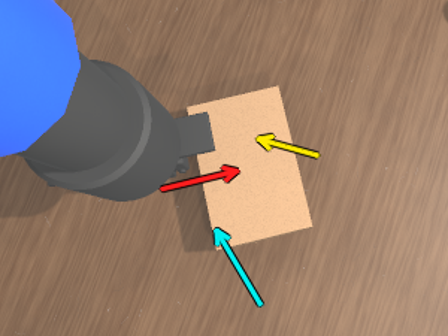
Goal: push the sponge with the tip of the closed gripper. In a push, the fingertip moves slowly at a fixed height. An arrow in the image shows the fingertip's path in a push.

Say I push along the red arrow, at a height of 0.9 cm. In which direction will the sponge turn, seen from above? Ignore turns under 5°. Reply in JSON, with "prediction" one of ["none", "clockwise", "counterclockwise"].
{"prediction": "none"}
